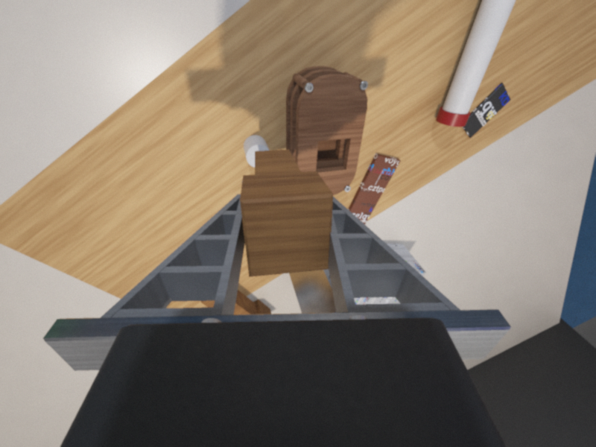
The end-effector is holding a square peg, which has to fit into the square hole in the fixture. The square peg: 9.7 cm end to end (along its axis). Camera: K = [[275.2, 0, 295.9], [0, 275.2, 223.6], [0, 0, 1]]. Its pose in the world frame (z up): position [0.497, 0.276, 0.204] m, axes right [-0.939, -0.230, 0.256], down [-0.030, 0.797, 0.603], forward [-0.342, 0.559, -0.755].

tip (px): (273, 167)
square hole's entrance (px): (332, 156)
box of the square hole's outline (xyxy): [315, 138, 350, 172]
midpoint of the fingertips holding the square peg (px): (284, 205)
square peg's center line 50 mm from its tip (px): (278, 192)
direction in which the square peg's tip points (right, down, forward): [-0.13, -0.44, 0.89]
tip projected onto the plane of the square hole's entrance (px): (271, 164)
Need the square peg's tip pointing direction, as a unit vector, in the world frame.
[-0.17, 0.17, -0.97]
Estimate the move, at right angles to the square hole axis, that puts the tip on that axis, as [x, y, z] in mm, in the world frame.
[-42.5, -10.9, 0.0]
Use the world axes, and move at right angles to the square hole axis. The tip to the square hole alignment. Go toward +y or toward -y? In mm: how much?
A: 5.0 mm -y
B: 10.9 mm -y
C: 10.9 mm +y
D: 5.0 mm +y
B
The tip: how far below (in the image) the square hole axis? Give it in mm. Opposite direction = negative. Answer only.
0.5
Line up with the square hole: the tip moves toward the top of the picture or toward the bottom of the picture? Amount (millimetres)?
up, 0.5 mm
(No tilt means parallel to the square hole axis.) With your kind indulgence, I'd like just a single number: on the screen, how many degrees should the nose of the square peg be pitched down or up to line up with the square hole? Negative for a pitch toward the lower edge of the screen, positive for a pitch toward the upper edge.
+12°
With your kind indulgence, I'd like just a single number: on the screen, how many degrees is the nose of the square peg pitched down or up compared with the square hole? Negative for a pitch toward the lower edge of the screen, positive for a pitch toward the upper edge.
-12°
